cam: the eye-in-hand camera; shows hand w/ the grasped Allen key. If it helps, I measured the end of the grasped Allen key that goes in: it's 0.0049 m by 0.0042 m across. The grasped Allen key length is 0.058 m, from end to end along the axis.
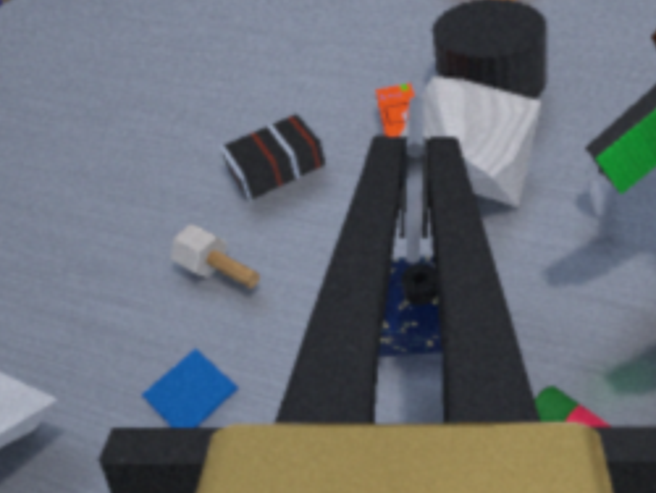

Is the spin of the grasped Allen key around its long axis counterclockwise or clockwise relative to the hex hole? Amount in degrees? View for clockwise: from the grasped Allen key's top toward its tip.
Unclear from this view: somewhere between 41 deg clockwise and 9 deg counterclockwise. A closer look or another angle would help.
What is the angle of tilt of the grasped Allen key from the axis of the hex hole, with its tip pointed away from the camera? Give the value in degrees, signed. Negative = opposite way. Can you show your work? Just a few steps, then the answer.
If it were straight, the grasped Allen key would be seen about 41° from end-on
It's seen about 45° from end-on
Its top leans 45 - 41 = 4° away from the camera, so its tip points toward the camera
=> -4
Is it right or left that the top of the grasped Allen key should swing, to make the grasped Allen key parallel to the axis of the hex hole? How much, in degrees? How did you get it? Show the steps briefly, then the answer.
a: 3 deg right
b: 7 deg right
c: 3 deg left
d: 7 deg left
Tip at (412, 258)
50 mm back along its center line: (416, 125)
If it were straight, that would be at (393, 134)
The difference has a component of 23.6 px right
At about 3.66 px/mm, that's 23.6 / 3.66 = 6.4 mm
Its top leans asin(6.4 / 50) = 7° that way, so its tip points left
=> d
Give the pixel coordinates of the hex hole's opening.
(419, 276)
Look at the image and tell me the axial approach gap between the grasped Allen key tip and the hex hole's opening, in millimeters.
9.2 mm
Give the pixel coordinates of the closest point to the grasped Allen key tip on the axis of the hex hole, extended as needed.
(416, 257)
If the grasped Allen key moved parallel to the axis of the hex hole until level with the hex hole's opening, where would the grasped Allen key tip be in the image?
(415, 277)
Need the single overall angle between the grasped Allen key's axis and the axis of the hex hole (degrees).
8 deg
